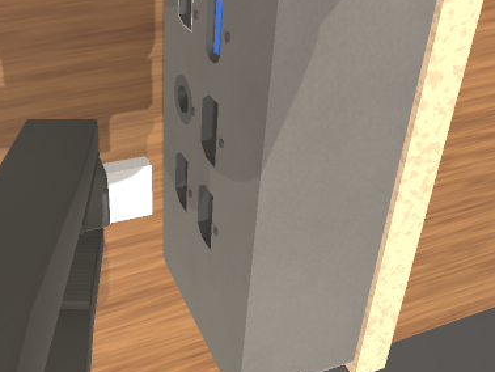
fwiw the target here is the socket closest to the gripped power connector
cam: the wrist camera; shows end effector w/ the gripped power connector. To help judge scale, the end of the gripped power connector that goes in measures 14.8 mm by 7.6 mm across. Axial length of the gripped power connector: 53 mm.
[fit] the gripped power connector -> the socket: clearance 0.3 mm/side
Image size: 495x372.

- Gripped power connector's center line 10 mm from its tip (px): x=110, y=189
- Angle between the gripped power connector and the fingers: 72°

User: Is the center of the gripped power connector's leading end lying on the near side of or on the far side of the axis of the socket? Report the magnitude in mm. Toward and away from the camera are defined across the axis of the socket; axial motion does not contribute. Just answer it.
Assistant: 1.0 mm to the far side

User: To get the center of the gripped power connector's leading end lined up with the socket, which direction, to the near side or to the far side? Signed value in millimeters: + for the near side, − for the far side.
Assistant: 1.0
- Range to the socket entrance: 14.5 cm
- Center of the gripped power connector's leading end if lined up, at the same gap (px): x=149, y=185
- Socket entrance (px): x=181, y=179
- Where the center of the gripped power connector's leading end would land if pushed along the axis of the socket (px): x=179, y=176
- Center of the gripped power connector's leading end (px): x=148, y=182
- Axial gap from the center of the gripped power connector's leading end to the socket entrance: 8.7 mm

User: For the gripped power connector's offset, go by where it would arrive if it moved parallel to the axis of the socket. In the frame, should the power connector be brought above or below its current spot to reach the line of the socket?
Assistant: Below

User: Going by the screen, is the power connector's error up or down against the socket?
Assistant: The error is up on the screen.
